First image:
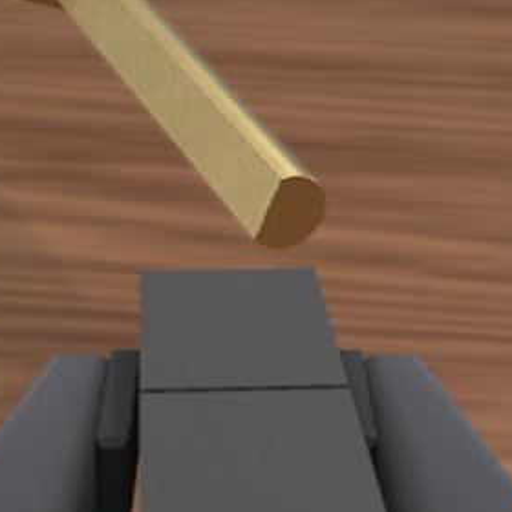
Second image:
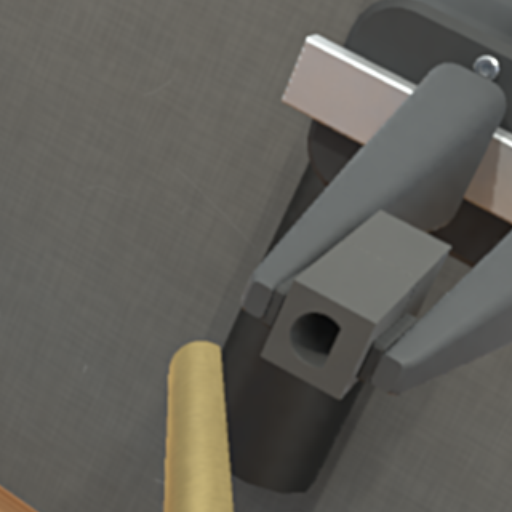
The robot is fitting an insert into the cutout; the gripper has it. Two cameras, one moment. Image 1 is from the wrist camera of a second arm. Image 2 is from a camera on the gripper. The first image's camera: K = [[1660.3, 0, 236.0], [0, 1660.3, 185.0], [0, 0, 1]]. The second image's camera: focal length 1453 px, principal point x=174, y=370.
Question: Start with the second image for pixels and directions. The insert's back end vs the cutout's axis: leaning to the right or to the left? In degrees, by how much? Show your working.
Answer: Tip at x=200, y=371
30 mm back along its center line: x=203, y=458
If it were straight, that would be at x=85, y=467
The difference has a component of 109.6 px to the right
At about 9.02 px/mm, that's 109.6 / 9.02 = 12.2 mm
Its back end leans asin(12.2 / 30) = 24° that way, so its tip points to the left
Answer: 24 degrees right
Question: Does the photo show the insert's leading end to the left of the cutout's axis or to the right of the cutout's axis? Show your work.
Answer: Tip at x=200, y=371, cutout at x=316, y=340
Gap along the axis ≈ 26.8 mm
Pushed straight in, it lands at x=279, y=306
Its miss has a component of 39.2 px to the left
Scale that way ≈ 7.01 px/mm
Offset = 39.2 / 7.01 = 5.6 mm
Answer: Left
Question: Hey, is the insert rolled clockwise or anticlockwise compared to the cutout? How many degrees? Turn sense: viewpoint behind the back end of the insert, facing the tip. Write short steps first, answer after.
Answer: Across its tip, its midline runs from x=176, y=370 to x=225, y=372
Matched to the cutout, that would run from x=178, y=362 to x=223, y=380
So it's rolled about 21° anticlockwise
Answer: 21 degrees anticlockwise
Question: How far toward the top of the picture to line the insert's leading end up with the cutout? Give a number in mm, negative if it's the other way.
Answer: -4.1
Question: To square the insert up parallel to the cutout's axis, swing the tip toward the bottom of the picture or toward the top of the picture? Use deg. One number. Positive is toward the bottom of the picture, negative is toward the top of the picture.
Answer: -4
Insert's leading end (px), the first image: x=288, y=213
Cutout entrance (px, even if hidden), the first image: x=227, y=350
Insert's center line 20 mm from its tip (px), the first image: x=201, y=114
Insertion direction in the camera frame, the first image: [0.05, 0.29, -0.95]
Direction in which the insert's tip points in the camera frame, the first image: [0.40, 0.47, -0.79]
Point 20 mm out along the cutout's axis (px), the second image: x=263, y=390
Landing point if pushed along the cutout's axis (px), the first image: x=318, y=326
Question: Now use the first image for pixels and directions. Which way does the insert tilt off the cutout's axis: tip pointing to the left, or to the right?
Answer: Right
